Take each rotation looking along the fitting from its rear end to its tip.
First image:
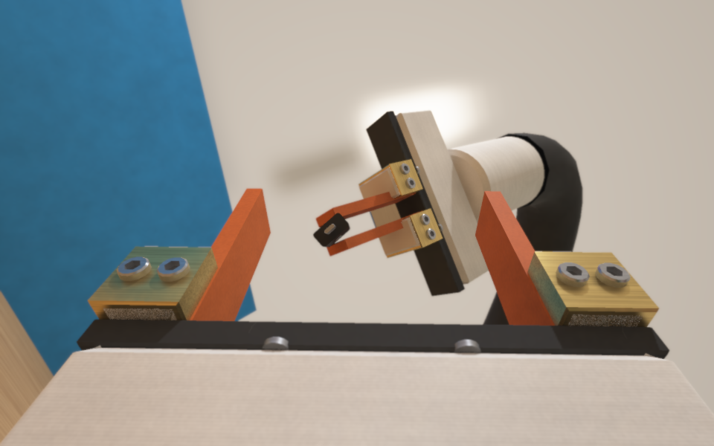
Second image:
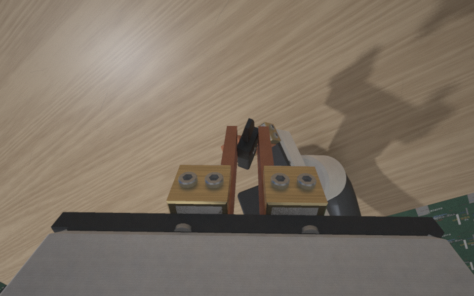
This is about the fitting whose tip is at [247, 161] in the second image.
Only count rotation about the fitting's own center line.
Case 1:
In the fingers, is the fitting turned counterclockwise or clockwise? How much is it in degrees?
clockwise, 20 degrees
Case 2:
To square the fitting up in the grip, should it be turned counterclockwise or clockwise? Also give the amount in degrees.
counterclockwise, 20 degrees
